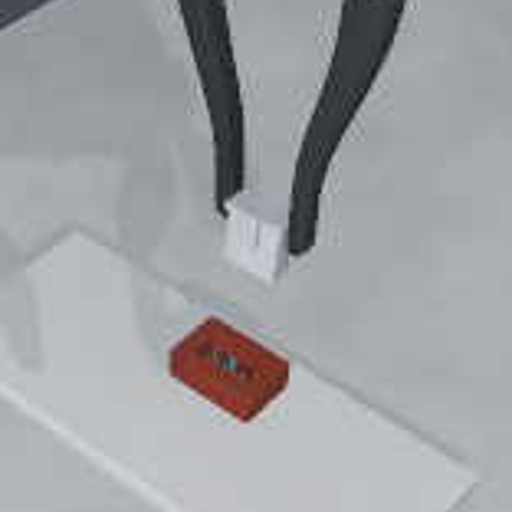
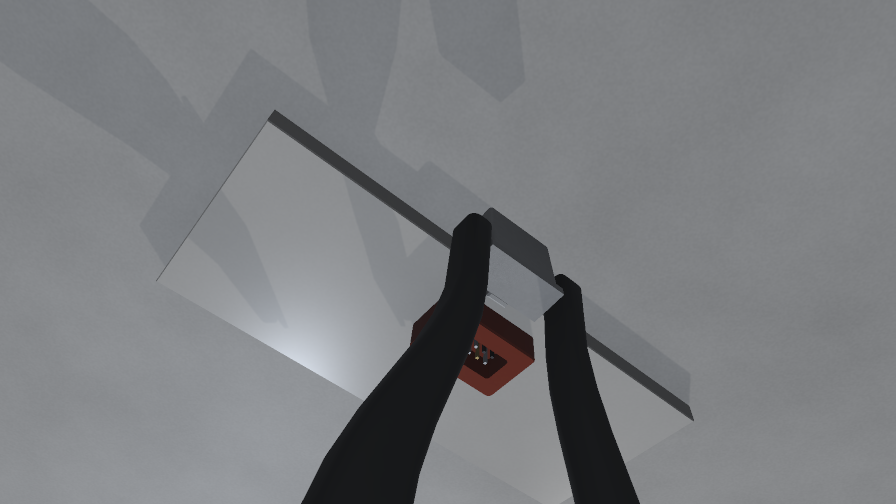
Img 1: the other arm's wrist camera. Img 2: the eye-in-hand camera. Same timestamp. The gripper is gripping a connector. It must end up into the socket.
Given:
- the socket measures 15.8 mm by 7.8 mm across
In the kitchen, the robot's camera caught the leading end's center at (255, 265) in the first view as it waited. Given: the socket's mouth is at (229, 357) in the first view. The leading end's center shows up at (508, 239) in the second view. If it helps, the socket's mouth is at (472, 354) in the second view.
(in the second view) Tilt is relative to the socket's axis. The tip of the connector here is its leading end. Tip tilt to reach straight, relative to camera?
3° toward the camera.
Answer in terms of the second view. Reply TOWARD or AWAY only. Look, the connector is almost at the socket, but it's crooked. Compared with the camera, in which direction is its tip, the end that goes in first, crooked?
AWAY
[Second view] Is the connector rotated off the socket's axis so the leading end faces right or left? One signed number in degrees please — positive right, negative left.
-3
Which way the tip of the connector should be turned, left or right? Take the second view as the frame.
It should be turned to the right.
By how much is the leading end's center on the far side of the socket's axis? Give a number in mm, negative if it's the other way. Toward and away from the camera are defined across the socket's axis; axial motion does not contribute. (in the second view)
-32.0
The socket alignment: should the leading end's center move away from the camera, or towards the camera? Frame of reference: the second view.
Away
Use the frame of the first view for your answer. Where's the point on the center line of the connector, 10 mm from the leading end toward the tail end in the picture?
(259, 231)
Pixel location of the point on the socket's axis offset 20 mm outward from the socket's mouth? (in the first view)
(234, 292)
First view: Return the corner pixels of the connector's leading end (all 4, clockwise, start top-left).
(222, 258), (240, 245), (287, 271), (270, 285)
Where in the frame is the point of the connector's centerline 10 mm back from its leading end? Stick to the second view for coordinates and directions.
(511, 266)
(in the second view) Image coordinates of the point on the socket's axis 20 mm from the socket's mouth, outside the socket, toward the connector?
(469, 421)
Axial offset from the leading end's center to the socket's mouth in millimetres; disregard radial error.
0.4 mm
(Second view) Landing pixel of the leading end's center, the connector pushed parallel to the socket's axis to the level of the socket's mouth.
(508, 238)
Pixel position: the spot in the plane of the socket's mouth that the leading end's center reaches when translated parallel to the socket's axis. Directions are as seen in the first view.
(255, 266)
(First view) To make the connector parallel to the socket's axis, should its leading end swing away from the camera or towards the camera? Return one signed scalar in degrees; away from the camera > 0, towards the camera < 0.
+4
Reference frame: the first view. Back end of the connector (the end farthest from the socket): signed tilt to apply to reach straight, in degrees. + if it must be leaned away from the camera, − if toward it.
-4°
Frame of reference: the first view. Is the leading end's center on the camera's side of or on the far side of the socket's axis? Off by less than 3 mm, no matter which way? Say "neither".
Far side
